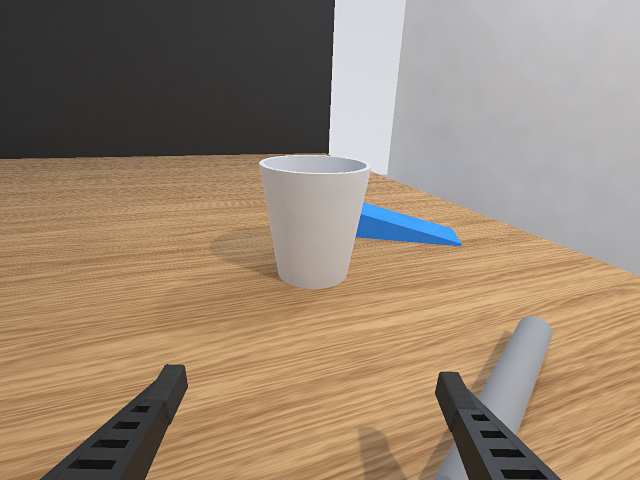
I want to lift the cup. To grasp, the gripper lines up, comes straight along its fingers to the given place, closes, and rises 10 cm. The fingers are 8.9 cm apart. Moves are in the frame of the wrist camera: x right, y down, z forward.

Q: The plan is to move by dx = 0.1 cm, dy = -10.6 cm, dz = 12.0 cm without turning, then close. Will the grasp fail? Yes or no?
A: No

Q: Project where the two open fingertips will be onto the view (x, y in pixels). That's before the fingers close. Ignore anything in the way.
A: (254, 159) and (378, 163)

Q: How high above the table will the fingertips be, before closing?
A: 9.6 cm
